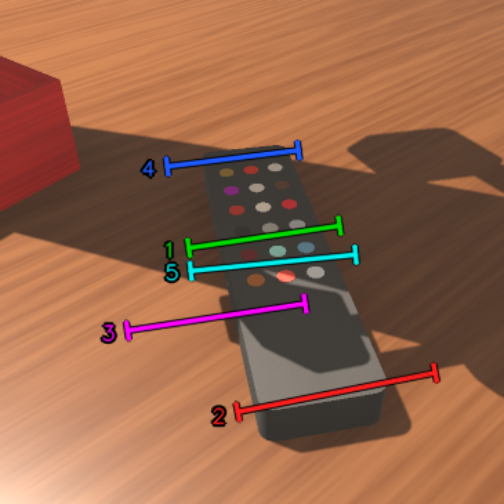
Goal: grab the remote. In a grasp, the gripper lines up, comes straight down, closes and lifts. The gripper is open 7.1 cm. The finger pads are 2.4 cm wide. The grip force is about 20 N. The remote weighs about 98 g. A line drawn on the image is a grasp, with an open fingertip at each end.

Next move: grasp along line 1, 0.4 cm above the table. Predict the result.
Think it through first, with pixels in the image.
Open fingertips: [188, 247] and [339, 225]
Way in: clear.
The fingers overlap it by 1.4 cm from their tips.
Width at the pads: 4.3 cm
Once gripped, the pads press on it head-on.
Weight: about 98 g
Center of mass: [275, 261], 2.4 cm horizontally from the middle of where it's gripped
The pads can hold that.
Answer: It's held firmly, and lifts cleanly.
